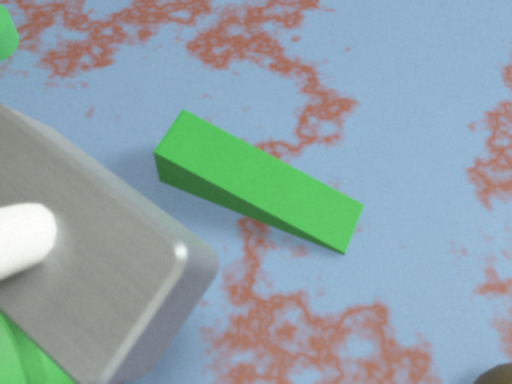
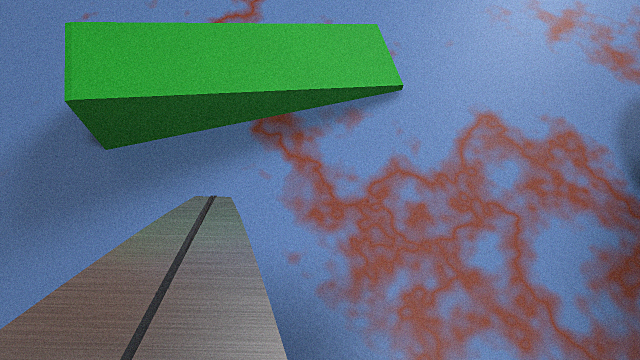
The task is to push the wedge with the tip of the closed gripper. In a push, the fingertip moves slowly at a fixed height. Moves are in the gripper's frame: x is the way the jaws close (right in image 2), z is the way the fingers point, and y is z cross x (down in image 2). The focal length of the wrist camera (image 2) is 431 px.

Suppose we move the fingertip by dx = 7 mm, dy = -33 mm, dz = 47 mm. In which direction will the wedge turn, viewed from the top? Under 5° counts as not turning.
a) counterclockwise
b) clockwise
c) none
a

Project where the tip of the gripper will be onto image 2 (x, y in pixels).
(256, 72)

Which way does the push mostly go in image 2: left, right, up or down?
up

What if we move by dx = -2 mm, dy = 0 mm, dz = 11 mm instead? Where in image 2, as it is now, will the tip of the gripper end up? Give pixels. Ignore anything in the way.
(217, 201)

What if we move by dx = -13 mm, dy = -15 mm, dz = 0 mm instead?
(164, 177)

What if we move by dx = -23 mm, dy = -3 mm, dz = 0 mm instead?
(136, 210)
